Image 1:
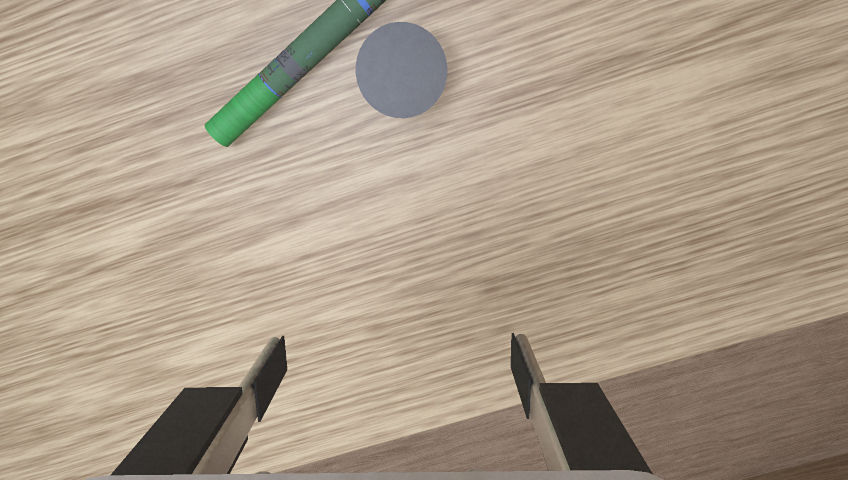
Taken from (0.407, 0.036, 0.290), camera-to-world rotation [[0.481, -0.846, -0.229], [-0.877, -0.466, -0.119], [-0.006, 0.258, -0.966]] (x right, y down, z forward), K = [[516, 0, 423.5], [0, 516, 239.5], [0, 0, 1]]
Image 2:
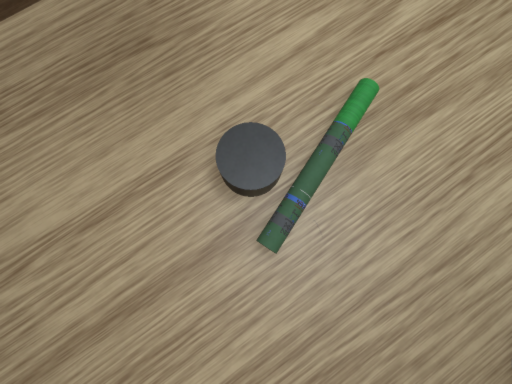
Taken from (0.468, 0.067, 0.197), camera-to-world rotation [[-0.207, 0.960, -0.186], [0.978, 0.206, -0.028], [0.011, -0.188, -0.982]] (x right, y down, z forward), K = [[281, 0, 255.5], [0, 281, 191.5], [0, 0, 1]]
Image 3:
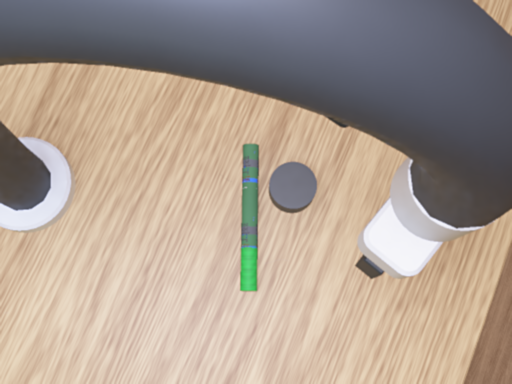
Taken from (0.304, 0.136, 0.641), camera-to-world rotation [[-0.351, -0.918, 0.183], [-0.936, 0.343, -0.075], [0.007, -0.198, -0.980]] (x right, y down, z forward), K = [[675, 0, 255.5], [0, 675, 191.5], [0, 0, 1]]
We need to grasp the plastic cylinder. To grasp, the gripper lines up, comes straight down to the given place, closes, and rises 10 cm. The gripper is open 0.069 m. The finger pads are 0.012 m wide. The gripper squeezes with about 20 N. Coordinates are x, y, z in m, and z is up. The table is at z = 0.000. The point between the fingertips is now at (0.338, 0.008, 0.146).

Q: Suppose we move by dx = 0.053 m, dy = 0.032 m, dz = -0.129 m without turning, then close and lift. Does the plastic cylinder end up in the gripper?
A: No

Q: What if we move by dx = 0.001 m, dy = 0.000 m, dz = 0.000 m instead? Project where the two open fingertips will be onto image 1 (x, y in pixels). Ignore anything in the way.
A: (287, 350) and (512, 347)

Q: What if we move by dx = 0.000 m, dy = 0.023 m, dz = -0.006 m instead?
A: (224, 311) and (444, 308)
